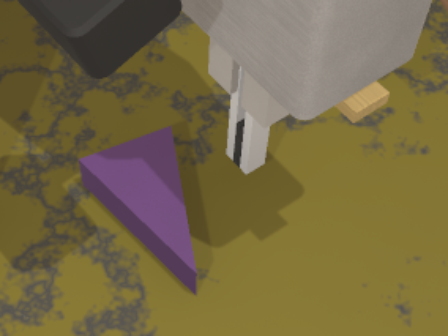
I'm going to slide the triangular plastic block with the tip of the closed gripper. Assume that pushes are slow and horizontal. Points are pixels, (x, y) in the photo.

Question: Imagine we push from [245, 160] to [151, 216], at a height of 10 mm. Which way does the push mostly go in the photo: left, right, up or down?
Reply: left

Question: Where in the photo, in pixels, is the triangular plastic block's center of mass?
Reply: [148, 196]

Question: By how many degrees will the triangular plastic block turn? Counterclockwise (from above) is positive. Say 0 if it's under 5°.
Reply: -22
